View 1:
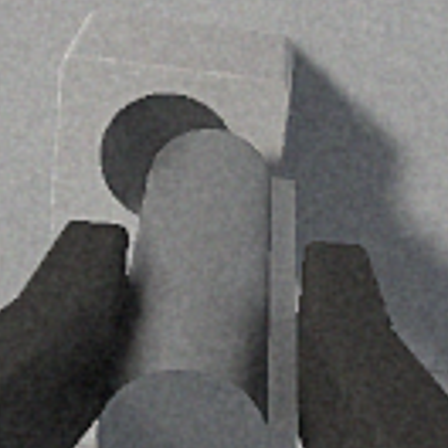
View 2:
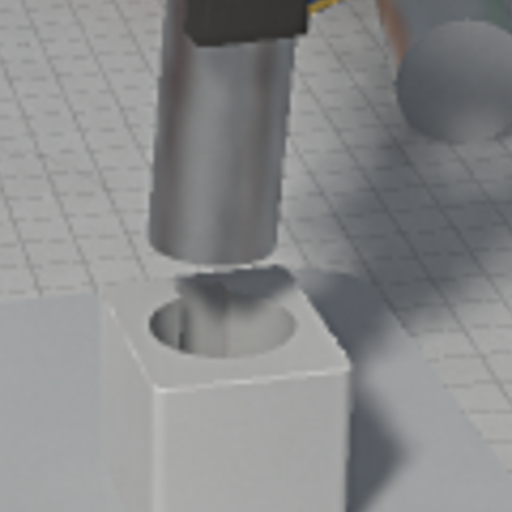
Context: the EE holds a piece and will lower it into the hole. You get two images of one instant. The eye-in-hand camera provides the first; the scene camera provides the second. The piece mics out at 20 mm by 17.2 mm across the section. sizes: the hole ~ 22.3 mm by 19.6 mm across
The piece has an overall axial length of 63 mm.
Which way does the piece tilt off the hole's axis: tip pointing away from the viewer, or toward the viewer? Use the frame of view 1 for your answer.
Toward

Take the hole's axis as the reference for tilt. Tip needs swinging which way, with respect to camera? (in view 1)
Away from the camera.

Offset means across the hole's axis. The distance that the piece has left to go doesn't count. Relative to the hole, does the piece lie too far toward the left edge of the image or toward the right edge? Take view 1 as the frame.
It lies too far toward the right edge.

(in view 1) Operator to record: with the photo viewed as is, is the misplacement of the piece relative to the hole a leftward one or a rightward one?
Rightward

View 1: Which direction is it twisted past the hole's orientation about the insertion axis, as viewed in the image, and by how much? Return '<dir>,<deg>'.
counterclockwise,2.3

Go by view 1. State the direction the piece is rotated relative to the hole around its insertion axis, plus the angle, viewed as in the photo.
counterclockwise, 2.3°

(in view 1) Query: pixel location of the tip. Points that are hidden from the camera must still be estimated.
(210, 188)

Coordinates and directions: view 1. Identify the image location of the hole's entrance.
(168, 159)

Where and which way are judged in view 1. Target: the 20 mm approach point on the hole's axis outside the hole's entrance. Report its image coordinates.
(155, 208)

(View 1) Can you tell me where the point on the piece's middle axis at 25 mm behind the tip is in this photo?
(201, 270)

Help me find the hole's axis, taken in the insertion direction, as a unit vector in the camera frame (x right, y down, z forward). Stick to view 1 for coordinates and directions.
[0.01, -0.42, 0.91]

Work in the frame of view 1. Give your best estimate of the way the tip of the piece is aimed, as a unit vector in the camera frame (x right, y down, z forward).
[0.00, -0.48, 0.87]

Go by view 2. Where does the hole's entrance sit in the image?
(222, 324)

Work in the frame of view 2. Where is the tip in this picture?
(211, 240)

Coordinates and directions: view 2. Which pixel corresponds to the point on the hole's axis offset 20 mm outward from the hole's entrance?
(225, 187)

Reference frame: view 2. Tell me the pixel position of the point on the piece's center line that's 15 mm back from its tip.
(220, 136)

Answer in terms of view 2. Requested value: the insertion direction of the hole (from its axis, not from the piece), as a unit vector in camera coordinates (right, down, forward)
[0.05, 0.87, 0.49]

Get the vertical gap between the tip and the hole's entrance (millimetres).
9

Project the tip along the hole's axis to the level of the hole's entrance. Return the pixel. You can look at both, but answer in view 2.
(210, 303)

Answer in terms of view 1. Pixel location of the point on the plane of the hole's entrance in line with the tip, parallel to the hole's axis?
(214, 166)
